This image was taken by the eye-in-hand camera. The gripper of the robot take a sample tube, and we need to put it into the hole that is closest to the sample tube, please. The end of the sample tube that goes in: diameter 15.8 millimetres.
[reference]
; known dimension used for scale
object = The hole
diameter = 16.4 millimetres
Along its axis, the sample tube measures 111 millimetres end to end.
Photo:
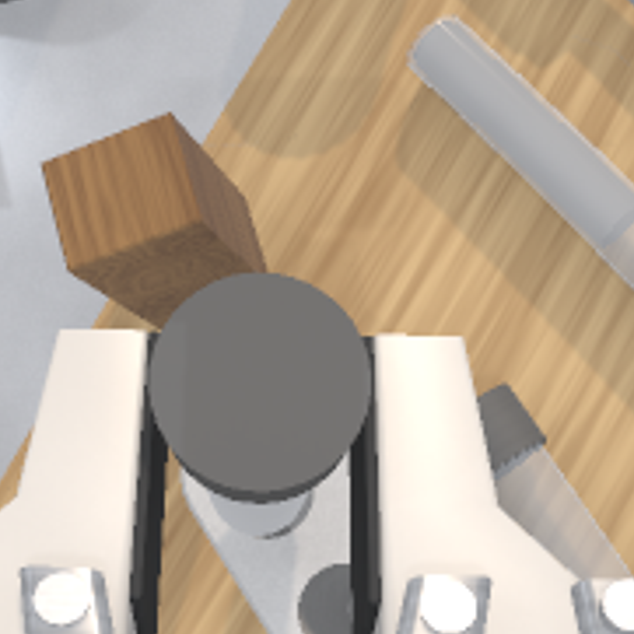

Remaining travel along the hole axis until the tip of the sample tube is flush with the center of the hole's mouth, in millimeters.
Unclear from nearly end-on: probably 0 to 22 mm. A look from the side would settle it.
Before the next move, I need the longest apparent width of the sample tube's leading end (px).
85
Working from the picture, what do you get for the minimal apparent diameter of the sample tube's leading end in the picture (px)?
83
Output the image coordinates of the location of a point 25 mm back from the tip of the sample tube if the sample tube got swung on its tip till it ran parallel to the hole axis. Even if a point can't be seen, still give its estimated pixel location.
(216, 475)
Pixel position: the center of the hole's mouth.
(267, 491)
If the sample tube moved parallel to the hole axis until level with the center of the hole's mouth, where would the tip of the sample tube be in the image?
(267, 492)
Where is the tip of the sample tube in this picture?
(257, 489)
